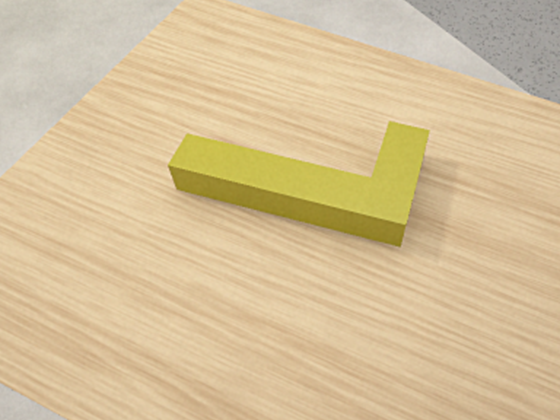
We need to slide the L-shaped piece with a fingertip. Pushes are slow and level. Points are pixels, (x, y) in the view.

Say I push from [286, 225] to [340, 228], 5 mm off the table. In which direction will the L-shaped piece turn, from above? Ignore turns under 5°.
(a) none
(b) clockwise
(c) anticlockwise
a
